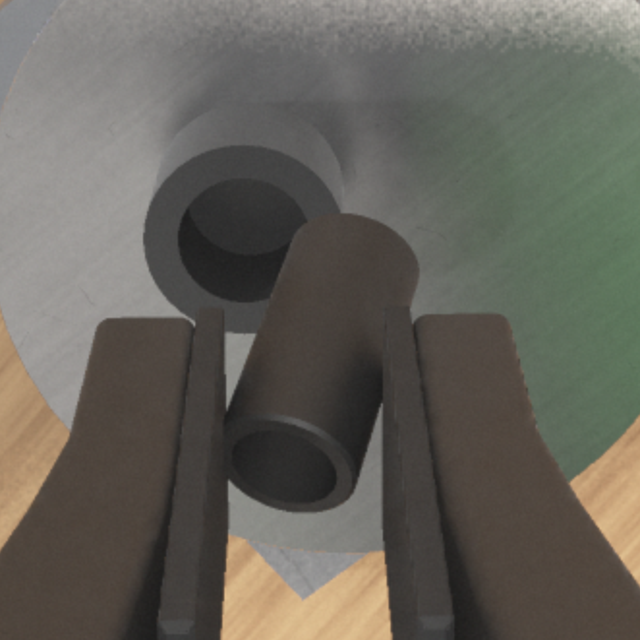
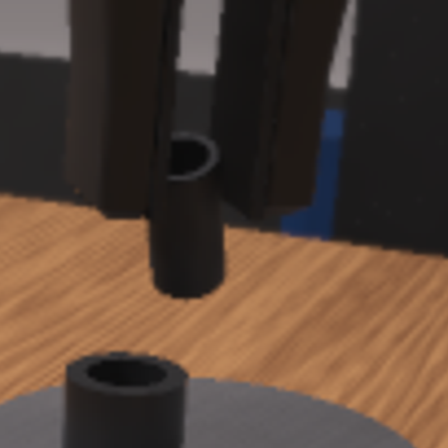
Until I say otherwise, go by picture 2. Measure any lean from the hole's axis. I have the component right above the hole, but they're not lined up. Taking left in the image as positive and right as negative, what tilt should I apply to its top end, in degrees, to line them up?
-6°

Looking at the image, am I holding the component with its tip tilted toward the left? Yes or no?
No

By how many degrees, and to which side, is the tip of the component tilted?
6° to the right

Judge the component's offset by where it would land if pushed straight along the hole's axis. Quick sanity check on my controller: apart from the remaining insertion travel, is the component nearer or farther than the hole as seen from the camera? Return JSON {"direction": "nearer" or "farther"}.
{"direction": "farther"}

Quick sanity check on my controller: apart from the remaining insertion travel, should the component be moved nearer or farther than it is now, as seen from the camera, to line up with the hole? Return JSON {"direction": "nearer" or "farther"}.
{"direction": "nearer"}

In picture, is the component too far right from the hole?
Yes

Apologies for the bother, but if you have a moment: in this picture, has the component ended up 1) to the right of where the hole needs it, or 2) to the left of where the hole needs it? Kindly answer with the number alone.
1

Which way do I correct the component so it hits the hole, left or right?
left

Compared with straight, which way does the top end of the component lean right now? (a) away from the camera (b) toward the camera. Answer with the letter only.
b

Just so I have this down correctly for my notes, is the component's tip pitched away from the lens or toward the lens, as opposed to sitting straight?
Away

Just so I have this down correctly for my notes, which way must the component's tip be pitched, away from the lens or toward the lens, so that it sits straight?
Toward
